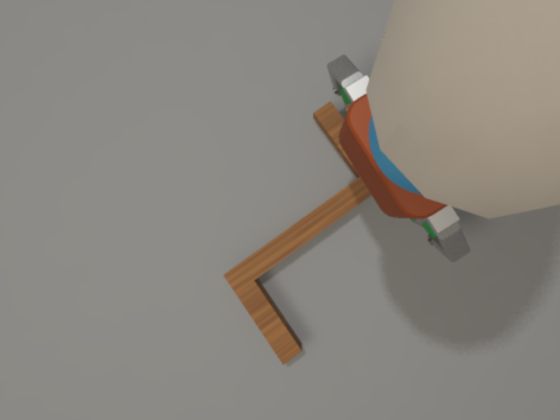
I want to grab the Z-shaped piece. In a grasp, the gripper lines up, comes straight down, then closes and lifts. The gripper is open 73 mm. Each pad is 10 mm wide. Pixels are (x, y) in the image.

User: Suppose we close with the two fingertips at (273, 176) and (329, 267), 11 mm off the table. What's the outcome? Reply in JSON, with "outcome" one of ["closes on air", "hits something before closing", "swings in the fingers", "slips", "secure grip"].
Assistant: {"outcome": "secure grip"}
